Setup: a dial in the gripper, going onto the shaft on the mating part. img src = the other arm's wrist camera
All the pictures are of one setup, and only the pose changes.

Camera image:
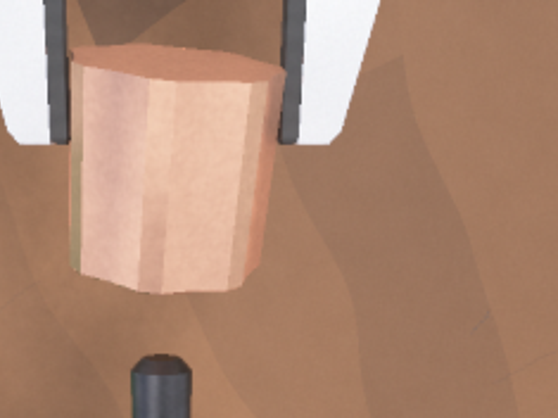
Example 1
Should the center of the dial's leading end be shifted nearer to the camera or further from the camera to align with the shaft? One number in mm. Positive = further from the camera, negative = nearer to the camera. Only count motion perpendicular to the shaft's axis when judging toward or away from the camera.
-4.3

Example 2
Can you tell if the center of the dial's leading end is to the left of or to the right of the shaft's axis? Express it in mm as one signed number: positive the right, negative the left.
0.1

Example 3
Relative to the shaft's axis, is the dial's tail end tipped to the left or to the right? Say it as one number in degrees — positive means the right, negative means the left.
4

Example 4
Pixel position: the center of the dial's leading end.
[162, 260]

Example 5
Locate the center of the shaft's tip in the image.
[161, 357]

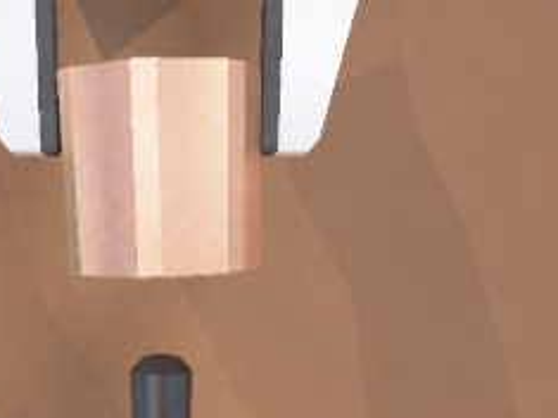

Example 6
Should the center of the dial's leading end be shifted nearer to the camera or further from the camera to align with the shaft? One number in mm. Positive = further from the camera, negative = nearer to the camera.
-4.4

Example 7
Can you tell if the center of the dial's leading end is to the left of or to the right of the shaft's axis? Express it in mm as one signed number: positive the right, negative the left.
0.1

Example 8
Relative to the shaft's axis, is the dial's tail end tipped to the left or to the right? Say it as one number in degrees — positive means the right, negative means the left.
-2

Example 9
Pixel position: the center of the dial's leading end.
[162, 270]

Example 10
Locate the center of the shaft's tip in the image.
[161, 357]

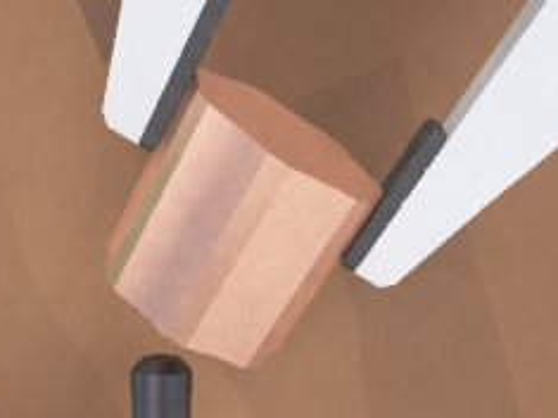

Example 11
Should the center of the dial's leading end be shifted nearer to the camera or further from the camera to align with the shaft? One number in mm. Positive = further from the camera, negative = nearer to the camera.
1.2

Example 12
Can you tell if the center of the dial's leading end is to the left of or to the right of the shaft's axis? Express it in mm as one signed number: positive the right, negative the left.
3.6

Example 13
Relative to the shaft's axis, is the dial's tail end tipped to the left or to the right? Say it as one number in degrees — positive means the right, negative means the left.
28

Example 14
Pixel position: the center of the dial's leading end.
[190, 304]

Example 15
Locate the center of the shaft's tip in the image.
[161, 357]

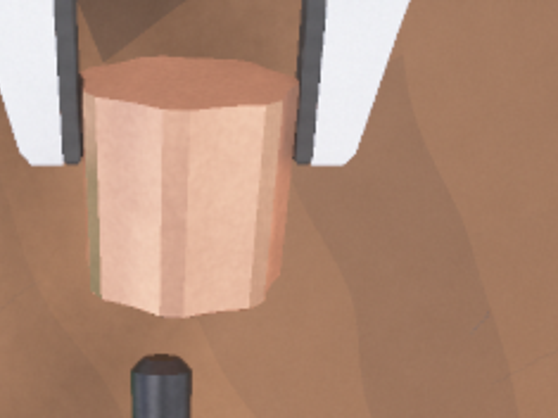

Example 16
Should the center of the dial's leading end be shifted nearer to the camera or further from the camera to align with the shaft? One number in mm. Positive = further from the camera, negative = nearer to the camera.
-2.9

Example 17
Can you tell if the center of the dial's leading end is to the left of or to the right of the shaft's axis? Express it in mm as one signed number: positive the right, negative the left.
2.5

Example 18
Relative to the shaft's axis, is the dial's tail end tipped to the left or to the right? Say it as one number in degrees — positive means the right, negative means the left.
1

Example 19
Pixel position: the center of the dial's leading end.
[181, 276]

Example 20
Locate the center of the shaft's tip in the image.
[161, 357]

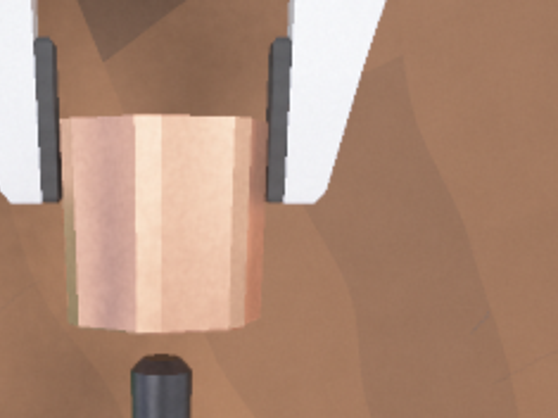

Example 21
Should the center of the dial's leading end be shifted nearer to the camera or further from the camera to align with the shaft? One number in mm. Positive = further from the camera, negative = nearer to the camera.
0.0

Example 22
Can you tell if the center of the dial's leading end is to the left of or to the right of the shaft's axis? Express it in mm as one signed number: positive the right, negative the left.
0.0

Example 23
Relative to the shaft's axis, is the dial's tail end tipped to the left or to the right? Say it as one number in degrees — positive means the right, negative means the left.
0

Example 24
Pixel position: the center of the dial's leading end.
[161, 319]

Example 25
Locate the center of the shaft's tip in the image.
[161, 357]

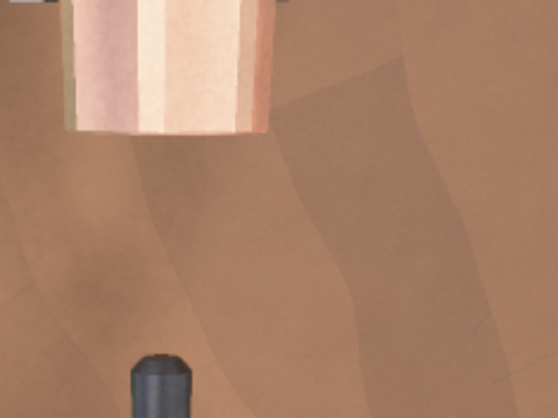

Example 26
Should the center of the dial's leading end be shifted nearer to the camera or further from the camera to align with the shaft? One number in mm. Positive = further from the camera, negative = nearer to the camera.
-3.3

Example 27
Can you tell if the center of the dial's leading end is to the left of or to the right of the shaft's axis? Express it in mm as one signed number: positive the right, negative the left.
0.3

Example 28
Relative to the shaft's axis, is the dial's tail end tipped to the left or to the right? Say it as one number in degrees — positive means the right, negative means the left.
1

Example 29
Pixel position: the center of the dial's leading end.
[163, 131]

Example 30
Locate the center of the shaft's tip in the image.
[161, 357]

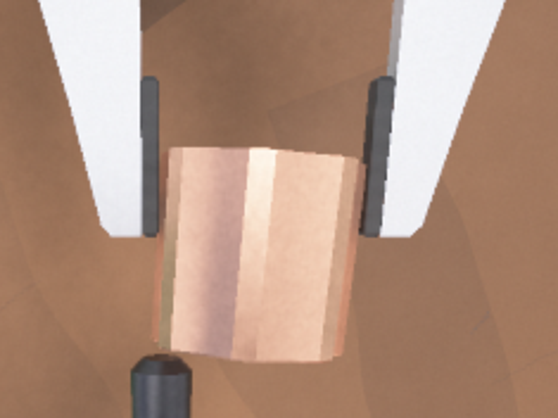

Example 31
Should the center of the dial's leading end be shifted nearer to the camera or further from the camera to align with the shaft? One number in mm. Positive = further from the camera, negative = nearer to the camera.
-0.6

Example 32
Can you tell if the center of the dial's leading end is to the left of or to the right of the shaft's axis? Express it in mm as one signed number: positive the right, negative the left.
10.6

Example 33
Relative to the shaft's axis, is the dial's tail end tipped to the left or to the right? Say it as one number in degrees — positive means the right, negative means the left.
3

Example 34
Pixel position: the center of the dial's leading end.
[245, 349]

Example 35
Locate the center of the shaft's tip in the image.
[161, 357]

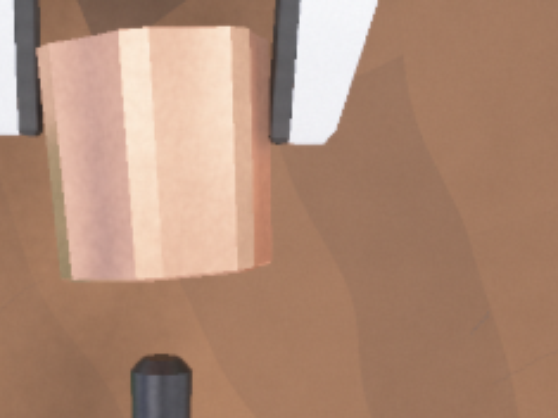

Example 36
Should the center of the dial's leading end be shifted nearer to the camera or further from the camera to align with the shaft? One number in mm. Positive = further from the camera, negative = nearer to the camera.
7.9

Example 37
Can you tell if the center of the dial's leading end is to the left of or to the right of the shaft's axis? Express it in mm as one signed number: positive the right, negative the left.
0.2

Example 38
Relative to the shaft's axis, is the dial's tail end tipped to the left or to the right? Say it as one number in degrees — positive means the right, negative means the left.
-4

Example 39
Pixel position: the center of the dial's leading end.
[163, 270]

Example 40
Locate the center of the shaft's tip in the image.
[161, 357]
